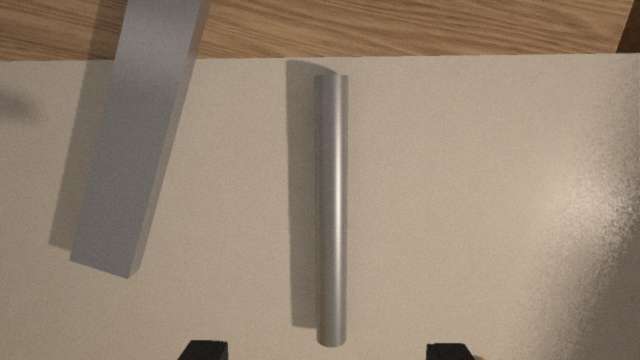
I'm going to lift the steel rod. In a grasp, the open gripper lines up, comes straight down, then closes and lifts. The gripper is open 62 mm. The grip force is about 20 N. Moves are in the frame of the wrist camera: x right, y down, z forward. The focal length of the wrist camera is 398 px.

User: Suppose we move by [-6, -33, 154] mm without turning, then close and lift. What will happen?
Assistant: It's held firmly, and lifts cleanly.
